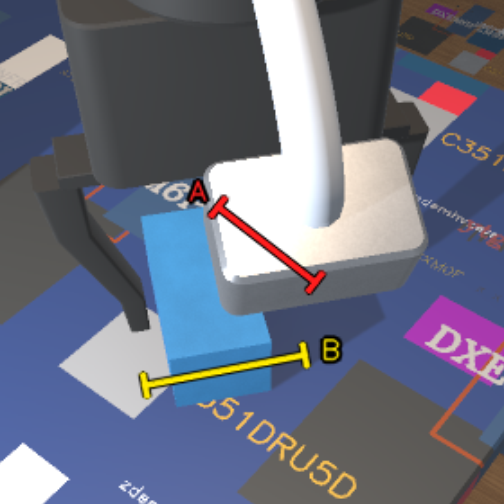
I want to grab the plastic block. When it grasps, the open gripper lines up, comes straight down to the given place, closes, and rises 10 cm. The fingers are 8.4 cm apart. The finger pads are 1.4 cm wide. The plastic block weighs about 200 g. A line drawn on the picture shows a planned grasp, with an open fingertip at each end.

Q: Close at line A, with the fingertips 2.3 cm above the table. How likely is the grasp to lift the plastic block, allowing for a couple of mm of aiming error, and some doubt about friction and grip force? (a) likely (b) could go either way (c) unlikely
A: c
